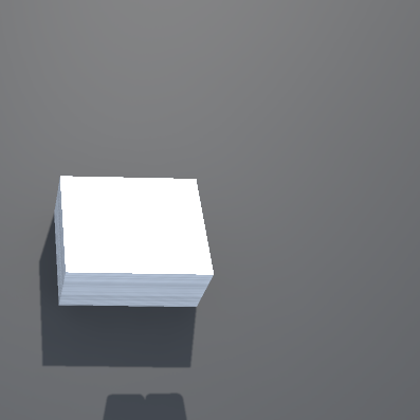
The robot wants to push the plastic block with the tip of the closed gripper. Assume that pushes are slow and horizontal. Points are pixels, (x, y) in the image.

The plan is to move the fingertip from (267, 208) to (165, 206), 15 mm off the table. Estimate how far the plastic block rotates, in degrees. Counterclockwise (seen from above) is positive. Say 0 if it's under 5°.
14
